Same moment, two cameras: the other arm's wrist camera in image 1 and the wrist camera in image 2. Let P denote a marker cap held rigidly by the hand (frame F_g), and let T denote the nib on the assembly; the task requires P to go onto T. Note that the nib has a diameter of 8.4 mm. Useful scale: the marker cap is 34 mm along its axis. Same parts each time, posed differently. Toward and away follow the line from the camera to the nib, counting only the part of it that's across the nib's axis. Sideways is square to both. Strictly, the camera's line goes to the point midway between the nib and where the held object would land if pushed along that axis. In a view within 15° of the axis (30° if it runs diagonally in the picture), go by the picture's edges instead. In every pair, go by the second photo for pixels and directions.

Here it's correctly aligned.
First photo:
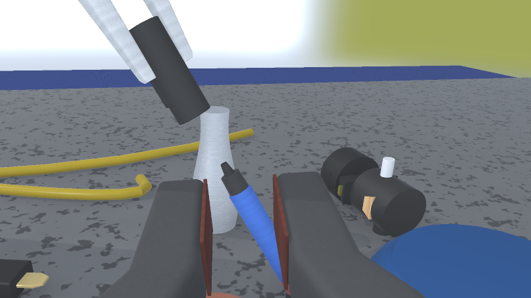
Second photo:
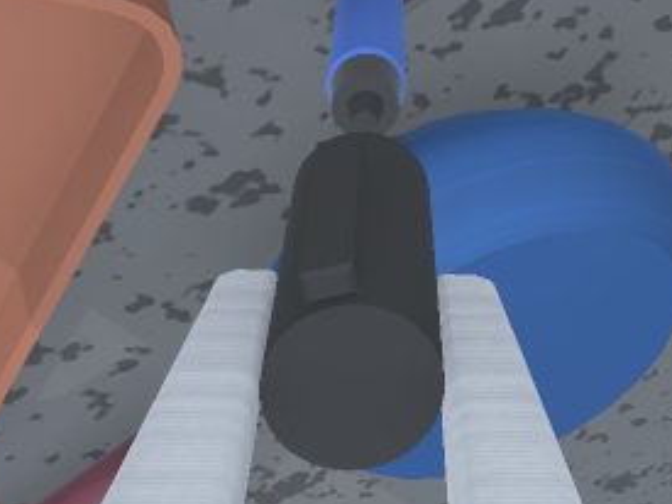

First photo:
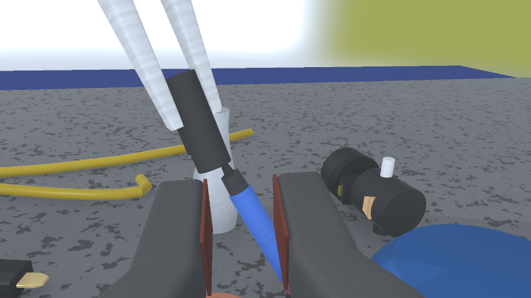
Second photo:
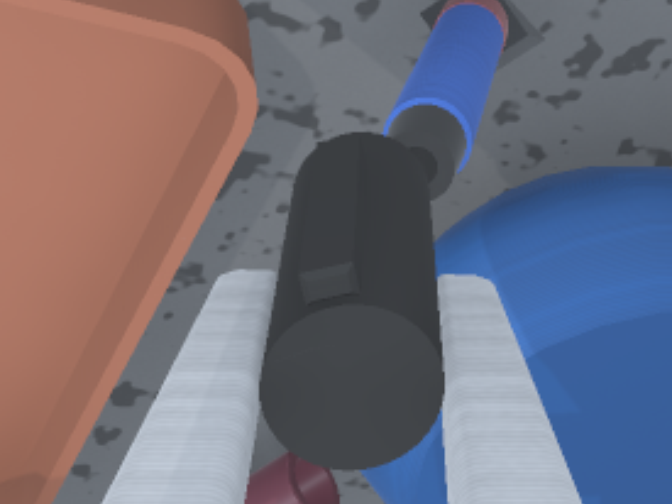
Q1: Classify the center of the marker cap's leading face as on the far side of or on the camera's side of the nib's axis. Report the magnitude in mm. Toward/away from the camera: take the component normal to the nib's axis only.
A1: far side, 2.4 mm
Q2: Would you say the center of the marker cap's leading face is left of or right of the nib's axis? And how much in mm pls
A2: left, 3.8 mm
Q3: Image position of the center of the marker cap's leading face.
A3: [361, 194]
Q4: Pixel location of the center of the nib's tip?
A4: [409, 184]
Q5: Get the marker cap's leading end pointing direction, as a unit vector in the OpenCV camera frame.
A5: [-0.10, -0.24, 0.97]
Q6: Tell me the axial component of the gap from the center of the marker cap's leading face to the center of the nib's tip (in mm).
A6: 1.2 mm
